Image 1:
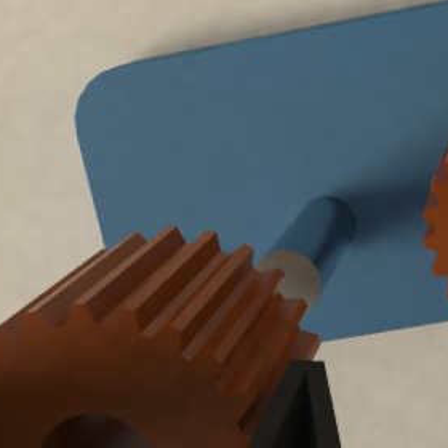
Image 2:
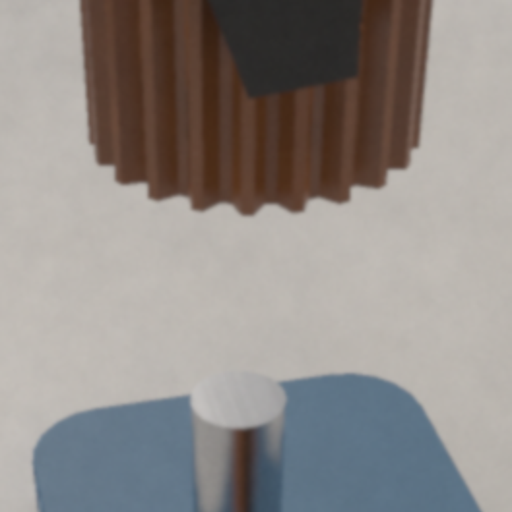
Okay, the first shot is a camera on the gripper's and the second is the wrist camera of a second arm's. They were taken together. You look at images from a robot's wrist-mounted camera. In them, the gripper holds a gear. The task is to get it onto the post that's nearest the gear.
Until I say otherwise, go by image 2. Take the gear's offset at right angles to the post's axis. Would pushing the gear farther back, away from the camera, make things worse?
Yes
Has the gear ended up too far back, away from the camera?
Yes
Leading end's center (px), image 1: [185, 361]
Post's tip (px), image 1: [285, 284]
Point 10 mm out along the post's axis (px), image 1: [268, 311]
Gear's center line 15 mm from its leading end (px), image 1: [133, 426]
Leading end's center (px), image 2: [253, 132]
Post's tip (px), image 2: [238, 398]
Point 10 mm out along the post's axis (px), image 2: [238, 323]
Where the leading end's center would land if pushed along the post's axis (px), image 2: [250, 373]
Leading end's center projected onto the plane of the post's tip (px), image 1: [255, 273]
